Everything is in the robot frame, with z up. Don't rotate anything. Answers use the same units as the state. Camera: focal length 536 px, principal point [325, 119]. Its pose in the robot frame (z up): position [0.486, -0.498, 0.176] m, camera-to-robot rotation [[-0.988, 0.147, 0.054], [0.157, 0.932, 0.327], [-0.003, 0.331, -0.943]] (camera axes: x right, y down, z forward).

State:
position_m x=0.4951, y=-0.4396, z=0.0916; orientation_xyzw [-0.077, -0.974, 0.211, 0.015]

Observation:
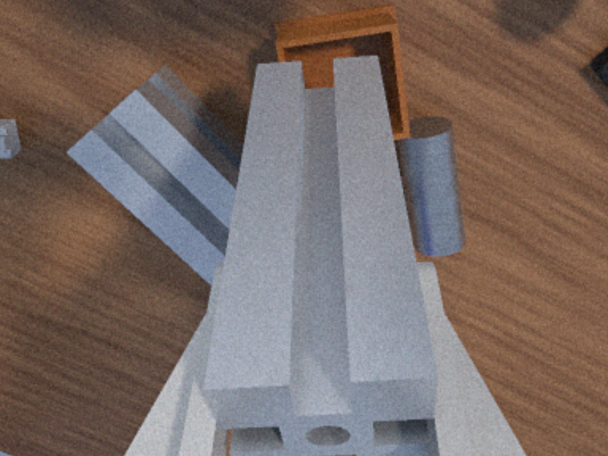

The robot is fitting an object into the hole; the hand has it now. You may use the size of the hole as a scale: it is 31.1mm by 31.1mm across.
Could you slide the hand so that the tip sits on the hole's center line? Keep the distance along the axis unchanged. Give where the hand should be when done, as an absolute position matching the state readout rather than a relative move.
x=0.4886, y=-0.4385, z=0.0916
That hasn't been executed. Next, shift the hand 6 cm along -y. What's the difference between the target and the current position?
x=0.0000, y=-0.0600, z=0.0000
